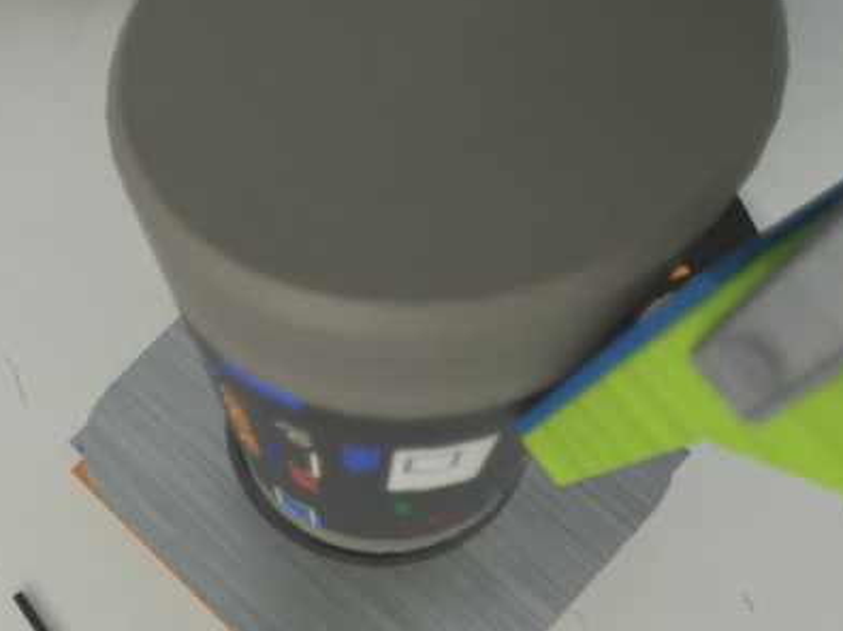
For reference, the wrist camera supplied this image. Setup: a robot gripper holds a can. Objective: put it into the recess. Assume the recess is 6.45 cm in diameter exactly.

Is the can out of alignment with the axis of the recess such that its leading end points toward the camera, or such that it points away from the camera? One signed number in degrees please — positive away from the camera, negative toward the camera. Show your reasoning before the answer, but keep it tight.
If it were straight, the can would be seen about 18° from end-on
It's seen about 22° from end-on
Its rear end leans 22 - 18 = 4° away from the camera, so its leading end points toward the camera
Answer: -4

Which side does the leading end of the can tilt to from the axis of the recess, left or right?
right

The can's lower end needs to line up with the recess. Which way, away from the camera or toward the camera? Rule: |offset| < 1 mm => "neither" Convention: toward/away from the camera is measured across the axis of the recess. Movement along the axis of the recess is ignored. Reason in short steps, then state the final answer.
Leading end at (378, 419), recess at (374, 416)
Gap along the axis ≈ 3.9 mm
Pushed straight in, it lands at (377, 424)
Its miss has a component of 7.4 px toward the camera
Scale that way ≈ 4.24 px/mm
Offset = 7.4 / 4.24 = 1.7 mm
Answer: away

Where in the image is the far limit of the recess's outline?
(413, 290)

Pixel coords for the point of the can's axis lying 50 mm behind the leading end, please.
(391, 298)

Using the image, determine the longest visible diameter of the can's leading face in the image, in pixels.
262 px

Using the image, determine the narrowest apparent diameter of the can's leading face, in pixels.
238 px

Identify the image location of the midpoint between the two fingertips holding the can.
(399, 191)

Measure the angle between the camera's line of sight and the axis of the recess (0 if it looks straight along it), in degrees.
18°

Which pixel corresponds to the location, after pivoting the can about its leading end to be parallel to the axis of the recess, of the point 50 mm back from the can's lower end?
(410, 319)
